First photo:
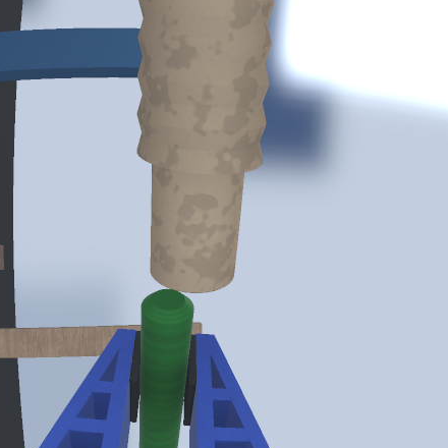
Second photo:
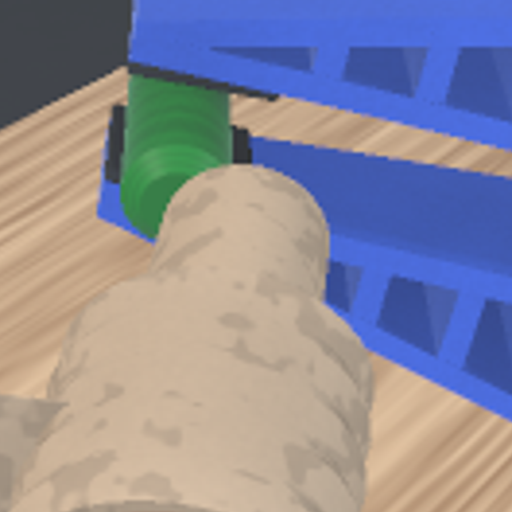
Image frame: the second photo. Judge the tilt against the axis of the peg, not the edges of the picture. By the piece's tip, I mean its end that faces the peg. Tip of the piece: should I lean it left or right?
Left.

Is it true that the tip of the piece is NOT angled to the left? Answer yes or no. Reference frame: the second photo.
yes

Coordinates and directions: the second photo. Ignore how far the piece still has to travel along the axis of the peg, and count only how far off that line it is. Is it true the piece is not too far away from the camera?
Yes

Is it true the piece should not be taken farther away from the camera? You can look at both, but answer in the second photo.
No

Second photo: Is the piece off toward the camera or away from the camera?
toward the camera

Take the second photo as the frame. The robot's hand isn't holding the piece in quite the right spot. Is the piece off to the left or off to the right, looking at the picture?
It's off to the right.

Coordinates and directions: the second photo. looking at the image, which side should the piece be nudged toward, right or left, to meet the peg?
left
